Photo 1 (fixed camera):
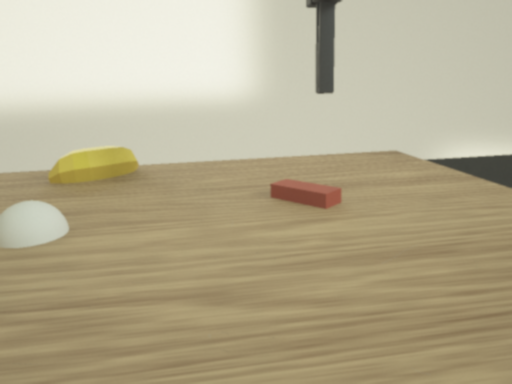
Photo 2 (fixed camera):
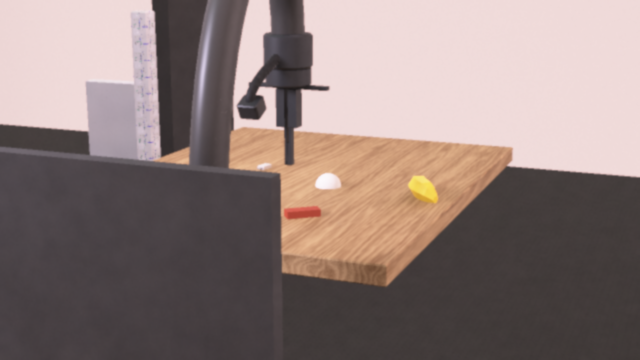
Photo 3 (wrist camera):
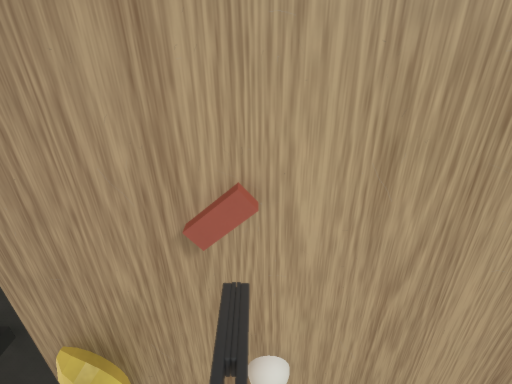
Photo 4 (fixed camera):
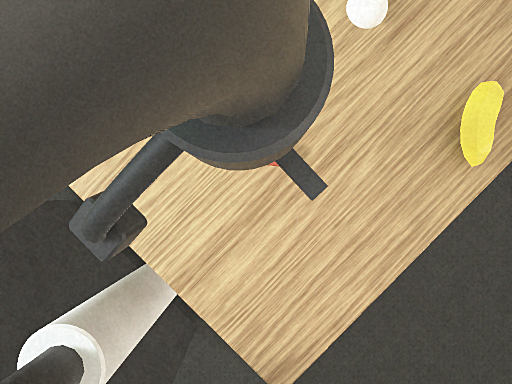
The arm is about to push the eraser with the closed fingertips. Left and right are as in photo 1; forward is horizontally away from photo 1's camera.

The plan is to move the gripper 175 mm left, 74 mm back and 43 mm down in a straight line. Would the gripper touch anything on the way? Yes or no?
No
